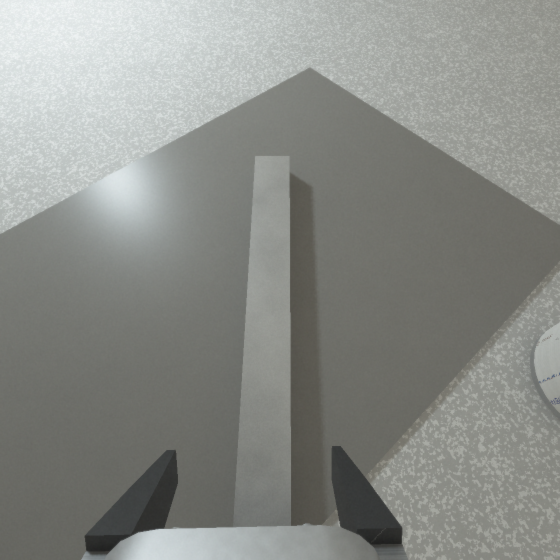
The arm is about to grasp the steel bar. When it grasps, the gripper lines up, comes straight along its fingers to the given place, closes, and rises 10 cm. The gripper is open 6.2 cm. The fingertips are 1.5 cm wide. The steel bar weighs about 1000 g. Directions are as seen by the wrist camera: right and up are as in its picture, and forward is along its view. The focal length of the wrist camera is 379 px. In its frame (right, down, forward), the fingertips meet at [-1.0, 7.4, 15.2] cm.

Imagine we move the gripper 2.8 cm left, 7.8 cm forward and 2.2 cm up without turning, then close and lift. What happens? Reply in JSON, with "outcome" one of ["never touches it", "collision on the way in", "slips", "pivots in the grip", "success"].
{"outcome": "collision on the way in"}

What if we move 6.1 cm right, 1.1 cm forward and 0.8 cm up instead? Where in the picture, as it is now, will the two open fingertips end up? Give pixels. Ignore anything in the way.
[324, 433] and [468, 430]

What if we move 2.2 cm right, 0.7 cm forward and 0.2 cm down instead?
[234, 463] and [382, 459]

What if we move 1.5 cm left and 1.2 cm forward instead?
[149, 452] and [293, 449]

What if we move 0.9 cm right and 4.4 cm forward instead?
[217, 423] and [336, 421]

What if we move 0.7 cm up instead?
[177, 447] and [332, 444]

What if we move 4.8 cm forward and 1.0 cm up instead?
[201, 401] and [319, 398]
